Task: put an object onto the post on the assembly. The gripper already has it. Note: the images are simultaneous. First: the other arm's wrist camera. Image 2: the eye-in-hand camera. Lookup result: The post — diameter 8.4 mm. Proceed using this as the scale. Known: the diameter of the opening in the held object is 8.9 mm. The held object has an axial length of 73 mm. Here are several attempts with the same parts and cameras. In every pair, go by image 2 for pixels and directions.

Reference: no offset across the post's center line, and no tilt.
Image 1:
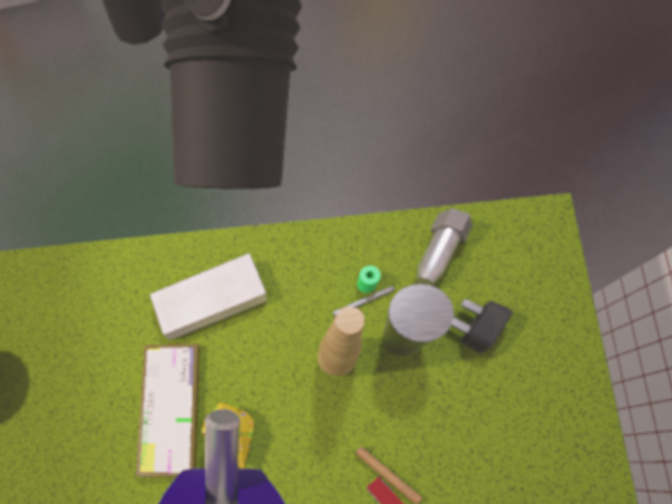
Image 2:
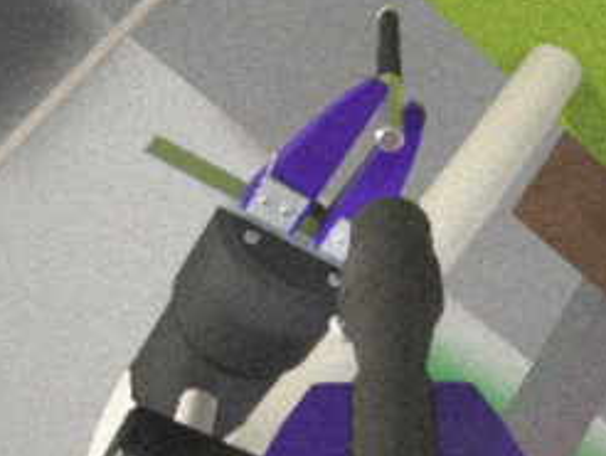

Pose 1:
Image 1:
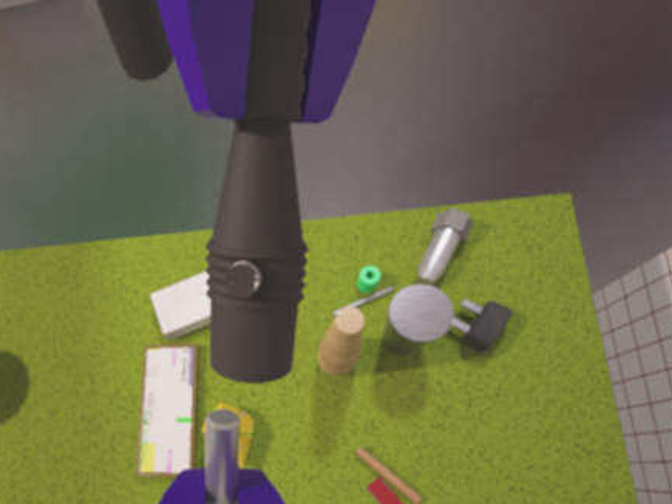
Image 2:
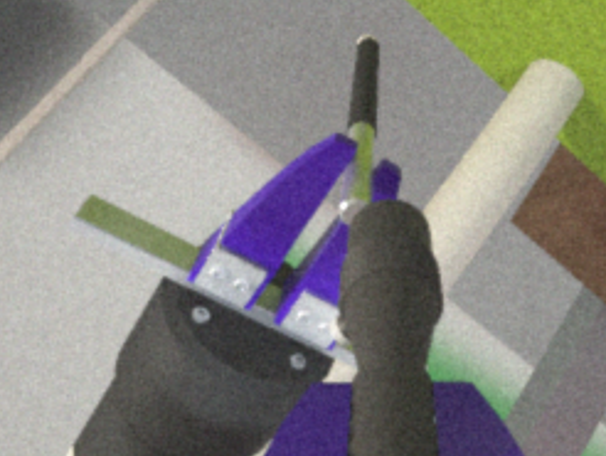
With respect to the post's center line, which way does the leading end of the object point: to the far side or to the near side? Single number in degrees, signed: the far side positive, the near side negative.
1

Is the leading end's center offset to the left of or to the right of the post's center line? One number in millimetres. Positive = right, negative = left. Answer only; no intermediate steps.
9
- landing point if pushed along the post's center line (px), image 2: [389, 210]
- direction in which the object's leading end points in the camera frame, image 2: [0.00, -0.49, 0.87]

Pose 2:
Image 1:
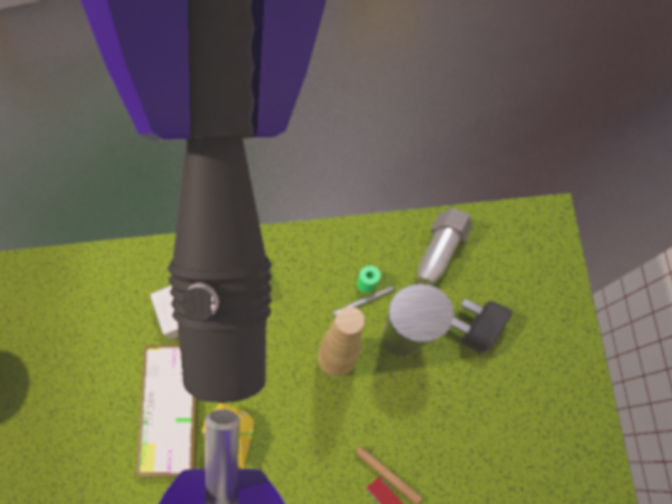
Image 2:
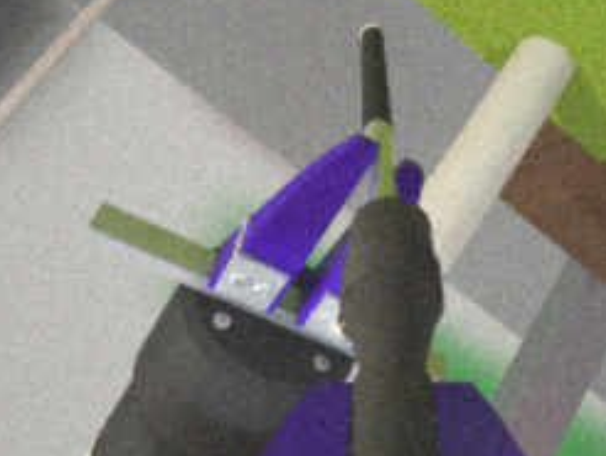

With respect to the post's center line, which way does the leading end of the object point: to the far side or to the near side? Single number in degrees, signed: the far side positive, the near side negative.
2

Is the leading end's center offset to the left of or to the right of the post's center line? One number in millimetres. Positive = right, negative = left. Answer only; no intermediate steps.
2
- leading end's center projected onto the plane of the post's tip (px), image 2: [389, 212]
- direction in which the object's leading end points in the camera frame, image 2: [0.00, -0.51, 0.86]

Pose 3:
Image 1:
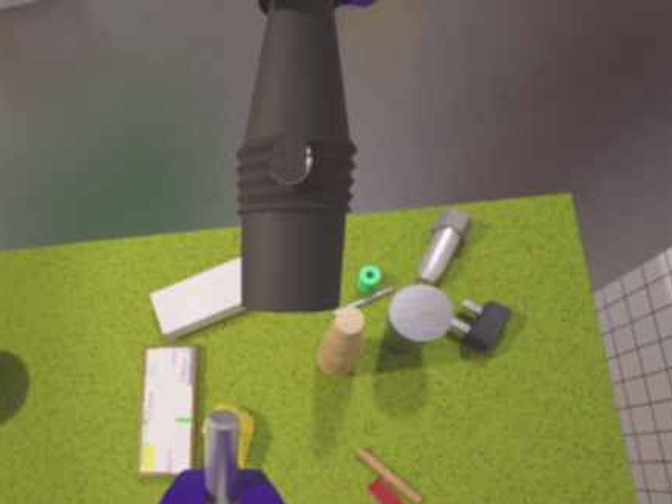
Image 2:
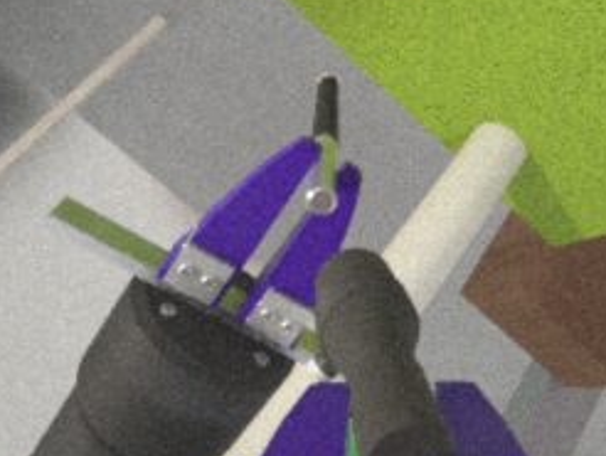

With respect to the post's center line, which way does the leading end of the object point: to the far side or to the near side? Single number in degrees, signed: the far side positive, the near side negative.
10

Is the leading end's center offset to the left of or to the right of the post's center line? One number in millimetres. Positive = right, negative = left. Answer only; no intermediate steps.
9
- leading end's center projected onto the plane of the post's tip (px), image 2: [352, 233]
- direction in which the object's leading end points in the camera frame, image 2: [-0.15, -0.23, 0.96]

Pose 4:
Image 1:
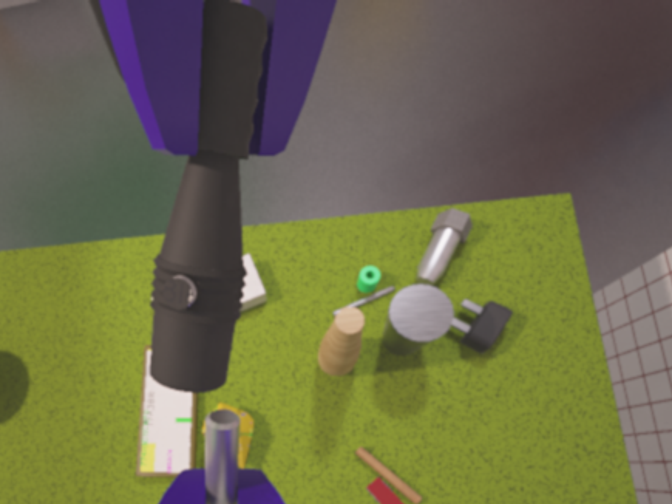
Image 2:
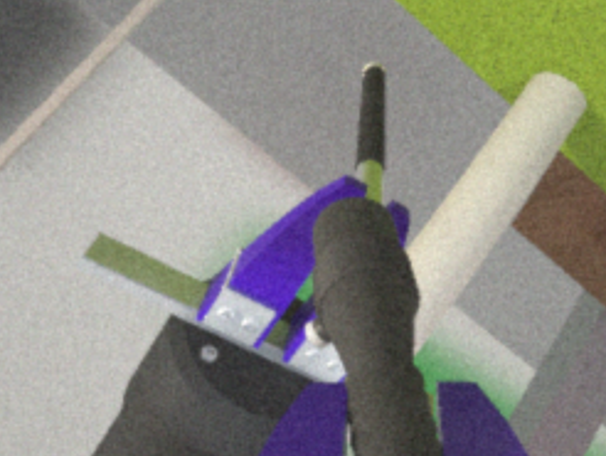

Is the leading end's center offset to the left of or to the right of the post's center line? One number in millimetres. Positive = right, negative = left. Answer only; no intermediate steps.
-3
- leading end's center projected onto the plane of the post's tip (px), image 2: [355, 218]
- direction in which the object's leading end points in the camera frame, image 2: [-0.14, -0.50, 0.85]
